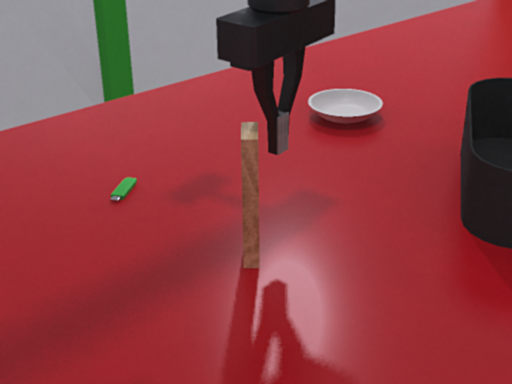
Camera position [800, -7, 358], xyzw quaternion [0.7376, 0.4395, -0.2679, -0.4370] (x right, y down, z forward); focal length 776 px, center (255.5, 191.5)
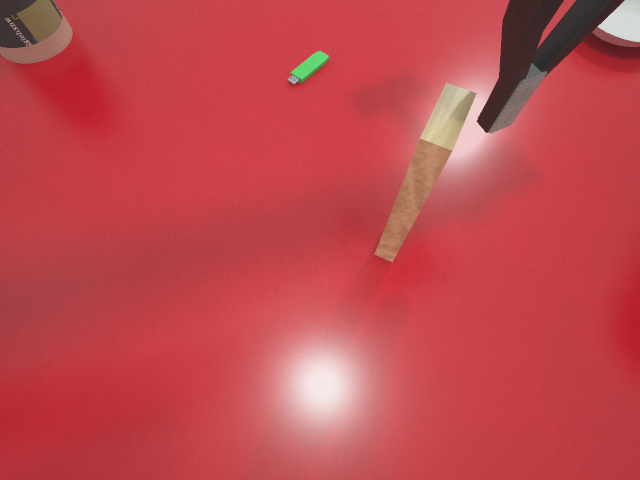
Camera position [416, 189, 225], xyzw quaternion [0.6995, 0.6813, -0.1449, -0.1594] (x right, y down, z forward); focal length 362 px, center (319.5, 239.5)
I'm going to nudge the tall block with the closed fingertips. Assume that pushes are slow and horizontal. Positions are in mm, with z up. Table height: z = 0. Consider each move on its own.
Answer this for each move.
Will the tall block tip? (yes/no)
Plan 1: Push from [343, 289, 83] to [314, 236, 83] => yes
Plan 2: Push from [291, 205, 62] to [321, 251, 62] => yes
